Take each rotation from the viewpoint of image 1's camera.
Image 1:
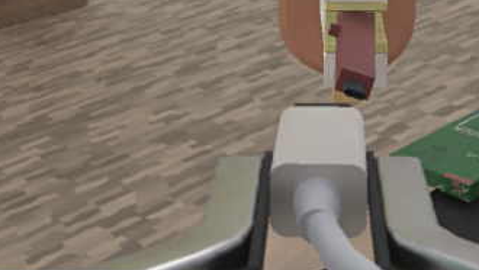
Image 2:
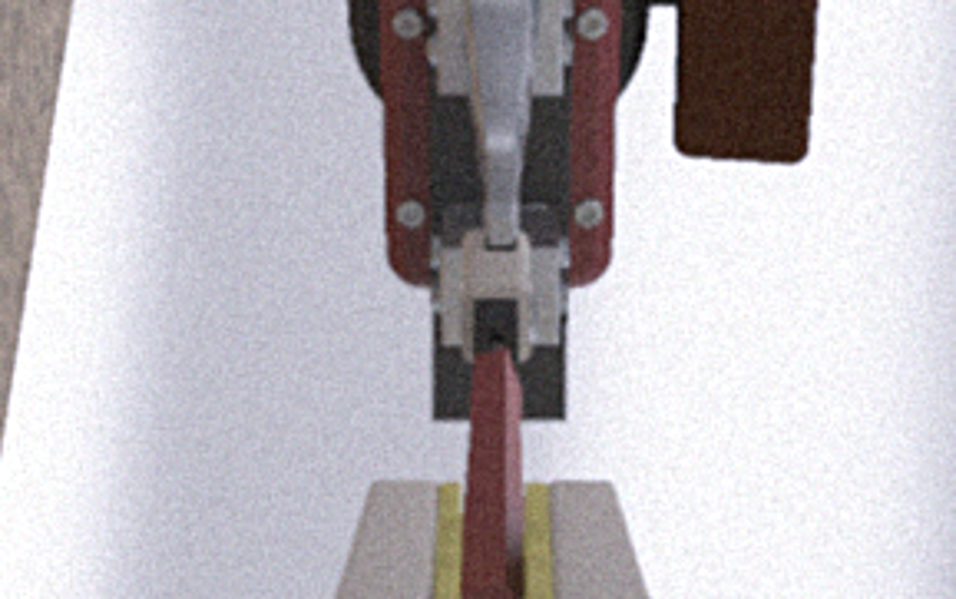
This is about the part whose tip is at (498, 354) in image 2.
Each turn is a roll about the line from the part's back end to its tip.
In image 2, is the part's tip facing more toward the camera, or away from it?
away
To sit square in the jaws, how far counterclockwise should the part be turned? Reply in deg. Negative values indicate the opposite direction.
17.5
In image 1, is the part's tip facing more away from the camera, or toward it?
toward
